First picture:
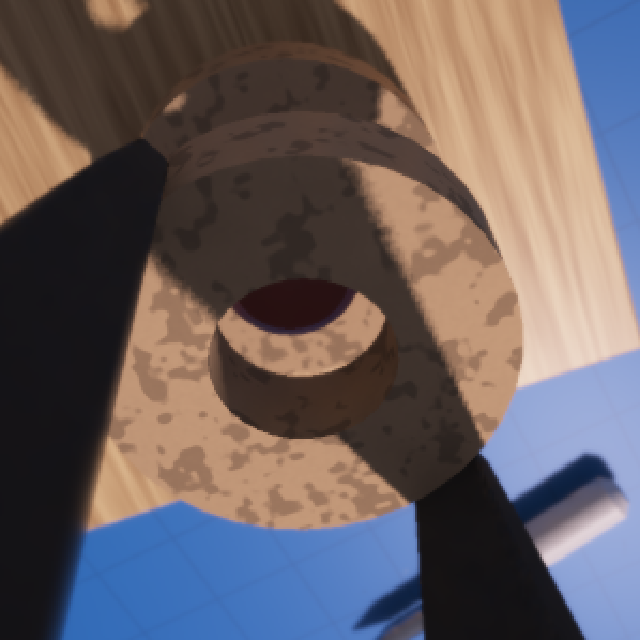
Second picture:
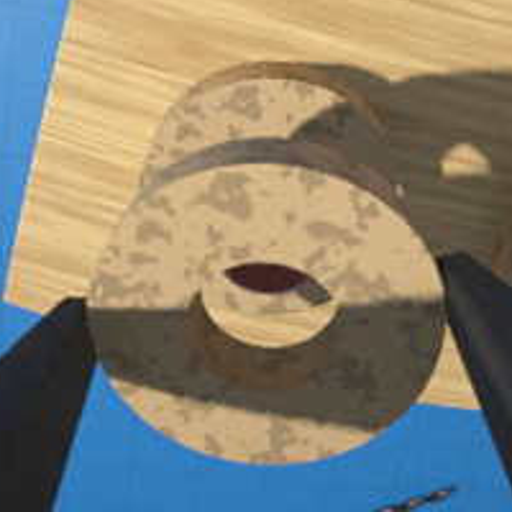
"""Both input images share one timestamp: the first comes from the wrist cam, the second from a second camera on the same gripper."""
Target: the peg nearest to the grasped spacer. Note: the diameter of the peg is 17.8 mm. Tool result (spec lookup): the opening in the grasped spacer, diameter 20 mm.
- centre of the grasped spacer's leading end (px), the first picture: (301, 303)
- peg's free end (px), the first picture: (290, 276)
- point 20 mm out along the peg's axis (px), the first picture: (295, 348)
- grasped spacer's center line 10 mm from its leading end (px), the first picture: (303, 350)
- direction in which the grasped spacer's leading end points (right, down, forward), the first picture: [-0.03, -0.51, 0.86]
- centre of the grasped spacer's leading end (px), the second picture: (270, 288)
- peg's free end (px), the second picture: (271, 251)
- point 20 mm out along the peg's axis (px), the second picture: (272, 321)
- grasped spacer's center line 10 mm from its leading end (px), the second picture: (265, 321)
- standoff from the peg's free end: 9 mm
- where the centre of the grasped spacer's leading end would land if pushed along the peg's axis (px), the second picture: (269, 257)
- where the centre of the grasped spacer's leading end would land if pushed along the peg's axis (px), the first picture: (298, 272)
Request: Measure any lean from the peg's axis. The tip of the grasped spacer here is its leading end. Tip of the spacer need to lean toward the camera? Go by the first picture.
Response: No
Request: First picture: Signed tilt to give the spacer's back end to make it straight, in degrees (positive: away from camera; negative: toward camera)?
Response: -6°
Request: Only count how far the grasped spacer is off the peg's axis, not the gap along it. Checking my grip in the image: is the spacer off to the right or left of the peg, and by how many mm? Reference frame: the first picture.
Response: Right, 1 mm
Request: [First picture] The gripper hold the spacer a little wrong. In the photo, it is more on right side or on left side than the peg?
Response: Right side
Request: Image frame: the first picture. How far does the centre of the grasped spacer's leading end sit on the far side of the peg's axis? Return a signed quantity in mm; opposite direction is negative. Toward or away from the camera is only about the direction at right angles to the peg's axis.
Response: 0
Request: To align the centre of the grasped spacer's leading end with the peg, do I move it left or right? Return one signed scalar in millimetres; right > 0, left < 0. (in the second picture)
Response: 0
